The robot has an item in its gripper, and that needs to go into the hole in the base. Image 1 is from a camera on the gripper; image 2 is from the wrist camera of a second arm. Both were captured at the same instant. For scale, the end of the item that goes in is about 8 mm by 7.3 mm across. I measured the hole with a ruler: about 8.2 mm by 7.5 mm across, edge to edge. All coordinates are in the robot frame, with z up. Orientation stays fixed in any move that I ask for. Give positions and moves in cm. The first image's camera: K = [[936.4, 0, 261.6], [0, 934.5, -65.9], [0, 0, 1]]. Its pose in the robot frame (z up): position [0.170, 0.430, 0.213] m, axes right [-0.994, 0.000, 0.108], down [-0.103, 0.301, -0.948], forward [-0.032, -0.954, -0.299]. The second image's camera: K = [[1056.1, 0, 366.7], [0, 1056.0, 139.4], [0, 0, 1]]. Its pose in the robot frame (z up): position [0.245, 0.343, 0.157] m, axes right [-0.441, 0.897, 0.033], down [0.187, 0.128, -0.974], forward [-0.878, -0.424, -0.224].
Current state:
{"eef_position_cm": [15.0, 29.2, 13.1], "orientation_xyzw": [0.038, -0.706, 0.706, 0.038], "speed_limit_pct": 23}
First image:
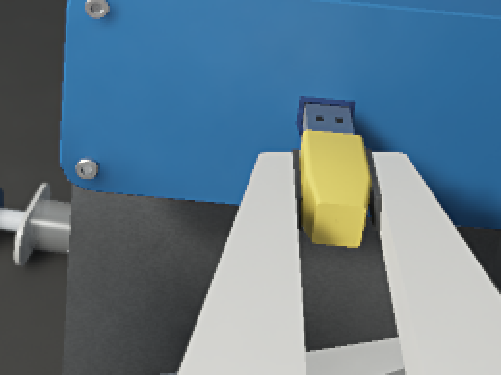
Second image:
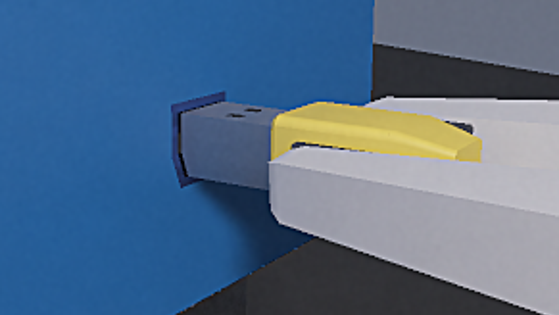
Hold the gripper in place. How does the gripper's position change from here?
[0.0, 0.0, 0.0]
